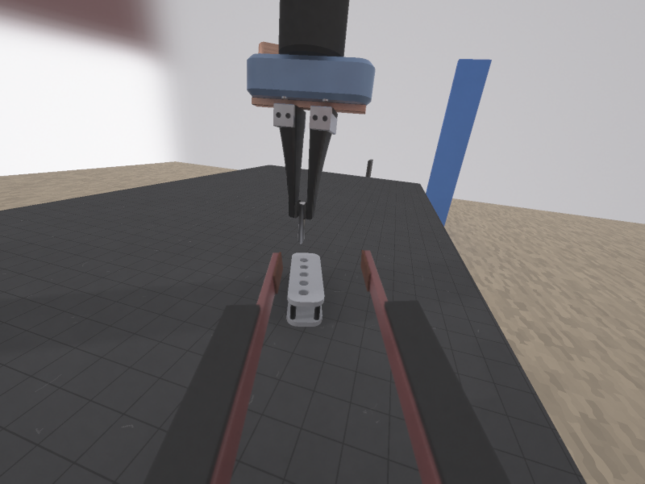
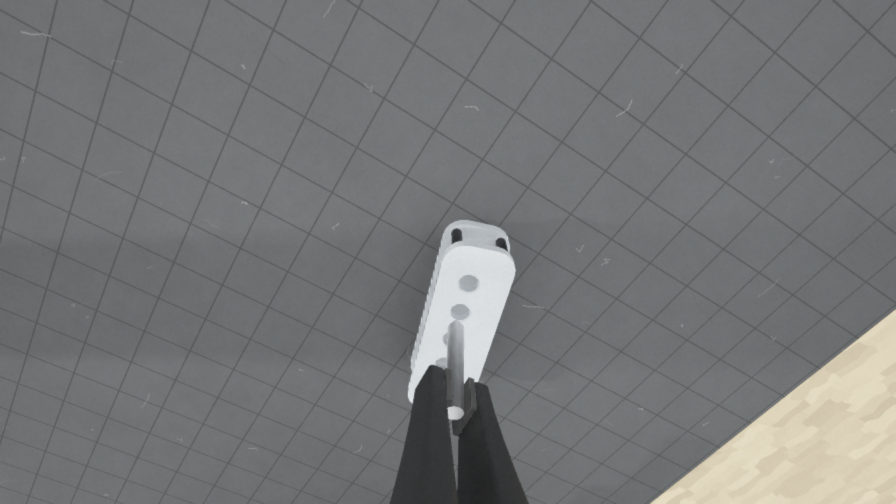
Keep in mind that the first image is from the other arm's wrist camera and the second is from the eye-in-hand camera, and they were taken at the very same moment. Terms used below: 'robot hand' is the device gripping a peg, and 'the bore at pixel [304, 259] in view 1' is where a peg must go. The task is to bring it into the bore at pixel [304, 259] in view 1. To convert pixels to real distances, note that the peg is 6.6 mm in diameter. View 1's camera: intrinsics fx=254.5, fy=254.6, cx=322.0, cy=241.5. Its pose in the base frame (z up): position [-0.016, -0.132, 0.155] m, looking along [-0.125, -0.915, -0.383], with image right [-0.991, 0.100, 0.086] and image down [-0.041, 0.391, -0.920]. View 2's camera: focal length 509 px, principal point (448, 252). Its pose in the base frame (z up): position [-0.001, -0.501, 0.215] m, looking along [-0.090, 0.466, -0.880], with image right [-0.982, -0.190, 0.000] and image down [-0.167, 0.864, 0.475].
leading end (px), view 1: (300, 243)
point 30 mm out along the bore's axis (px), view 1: (305, 234)
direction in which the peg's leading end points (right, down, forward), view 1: [-0.09, 0.88, 0.47]
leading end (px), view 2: (456, 321)
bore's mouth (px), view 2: (468, 284)
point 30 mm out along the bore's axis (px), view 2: (471, 325)
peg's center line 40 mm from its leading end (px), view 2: (454, 400)
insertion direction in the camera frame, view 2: [0.00, -0.47, 0.88]
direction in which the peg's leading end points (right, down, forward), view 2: [0.03, -0.56, 0.83]
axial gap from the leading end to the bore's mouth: 21.9 mm
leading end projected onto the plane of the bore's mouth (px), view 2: (455, 292)
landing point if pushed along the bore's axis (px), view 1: (299, 261)

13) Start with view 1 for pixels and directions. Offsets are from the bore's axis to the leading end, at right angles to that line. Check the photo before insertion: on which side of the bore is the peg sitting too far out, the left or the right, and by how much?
The left, 4.6 mm

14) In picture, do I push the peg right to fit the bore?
Yes

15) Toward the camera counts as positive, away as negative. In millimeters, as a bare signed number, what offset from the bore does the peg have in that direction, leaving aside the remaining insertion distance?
5.3

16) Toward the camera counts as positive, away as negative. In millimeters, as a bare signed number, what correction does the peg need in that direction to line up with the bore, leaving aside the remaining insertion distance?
-5.3

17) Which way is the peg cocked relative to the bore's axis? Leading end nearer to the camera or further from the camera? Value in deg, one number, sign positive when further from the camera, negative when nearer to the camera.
+5.7
